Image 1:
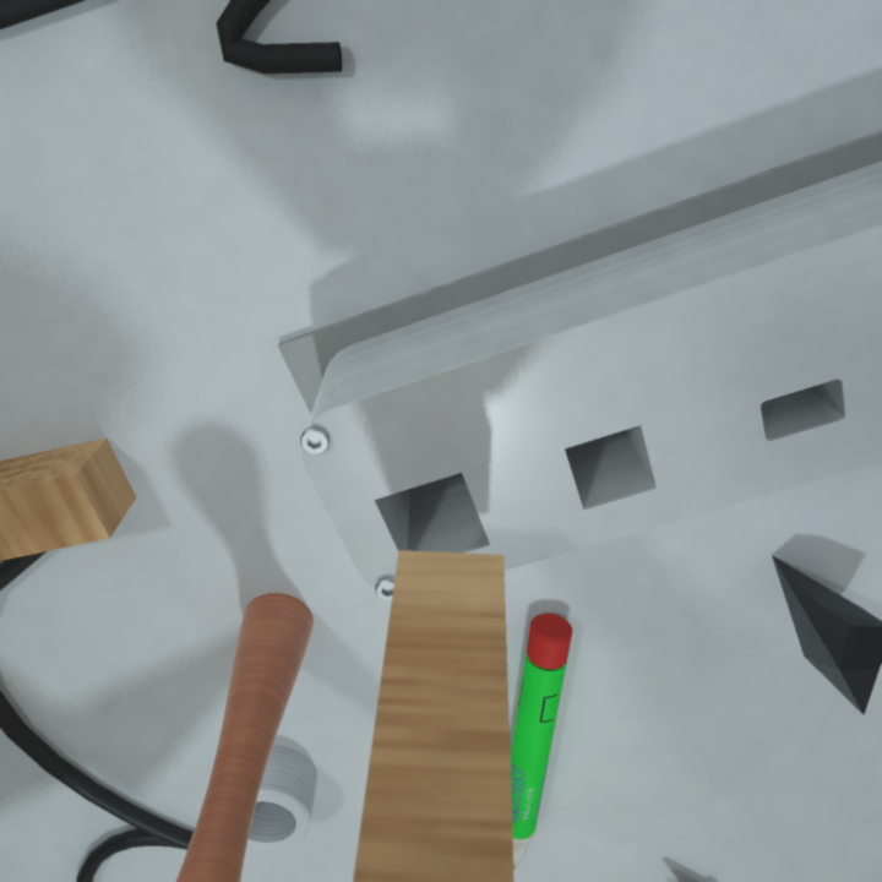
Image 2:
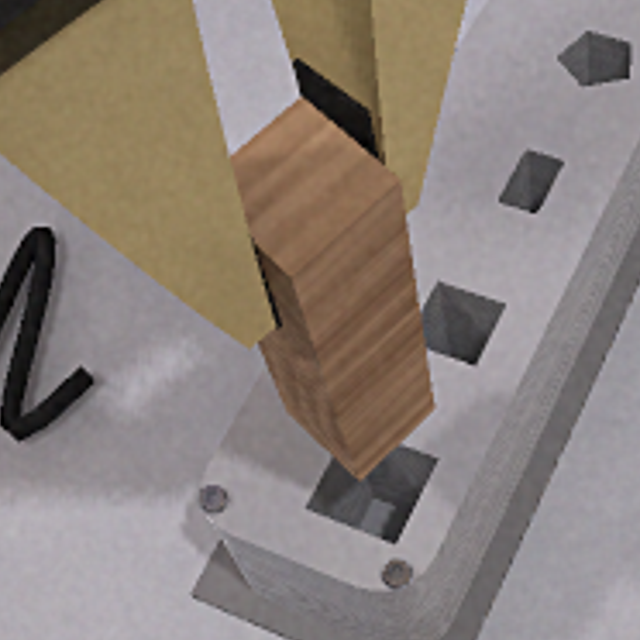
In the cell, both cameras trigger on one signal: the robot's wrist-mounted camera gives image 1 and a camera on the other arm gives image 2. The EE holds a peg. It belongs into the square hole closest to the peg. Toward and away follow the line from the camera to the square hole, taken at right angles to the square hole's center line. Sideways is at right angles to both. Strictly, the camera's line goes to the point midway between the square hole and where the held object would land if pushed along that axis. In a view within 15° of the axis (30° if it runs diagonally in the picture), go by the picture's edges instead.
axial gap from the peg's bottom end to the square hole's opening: 26.6 mm
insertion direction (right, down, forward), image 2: [0.01, 0.52, 0.86]
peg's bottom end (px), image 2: [360, 410]
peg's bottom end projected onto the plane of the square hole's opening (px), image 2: [379, 469]
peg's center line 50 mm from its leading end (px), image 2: [329, 302]
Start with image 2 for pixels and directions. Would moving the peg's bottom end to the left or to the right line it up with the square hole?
left
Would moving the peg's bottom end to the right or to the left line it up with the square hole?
left
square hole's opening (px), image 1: [433, 522]
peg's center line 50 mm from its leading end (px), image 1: [437, 830]
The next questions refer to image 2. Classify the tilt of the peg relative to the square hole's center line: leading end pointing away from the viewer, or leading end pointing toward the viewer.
away
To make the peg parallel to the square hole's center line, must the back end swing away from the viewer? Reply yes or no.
yes
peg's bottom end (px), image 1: [450, 589]
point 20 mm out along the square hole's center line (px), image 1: [433, 574]
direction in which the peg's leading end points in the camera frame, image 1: [0.05, -0.57, 0.82]
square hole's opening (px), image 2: [371, 483]
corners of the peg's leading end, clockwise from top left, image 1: [398, 550], [504, 554], [498, 626], [400, 621]
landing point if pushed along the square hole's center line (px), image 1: [447, 518]
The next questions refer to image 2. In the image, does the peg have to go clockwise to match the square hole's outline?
No.
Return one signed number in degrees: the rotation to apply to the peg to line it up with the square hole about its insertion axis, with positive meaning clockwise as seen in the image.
-20.1
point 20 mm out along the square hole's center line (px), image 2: [357, 441]
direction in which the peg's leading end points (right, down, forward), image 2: [-0.04, 0.40, 0.91]
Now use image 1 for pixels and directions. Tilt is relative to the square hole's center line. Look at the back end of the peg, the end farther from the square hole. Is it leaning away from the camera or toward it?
Away
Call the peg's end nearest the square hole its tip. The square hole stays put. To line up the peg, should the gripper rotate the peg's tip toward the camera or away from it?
Rotate the tip 7.0° away from the camera.
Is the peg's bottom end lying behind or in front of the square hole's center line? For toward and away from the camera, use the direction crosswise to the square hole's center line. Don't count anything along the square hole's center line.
in front
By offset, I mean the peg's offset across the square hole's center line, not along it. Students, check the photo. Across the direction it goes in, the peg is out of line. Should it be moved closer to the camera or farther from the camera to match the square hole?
Farther
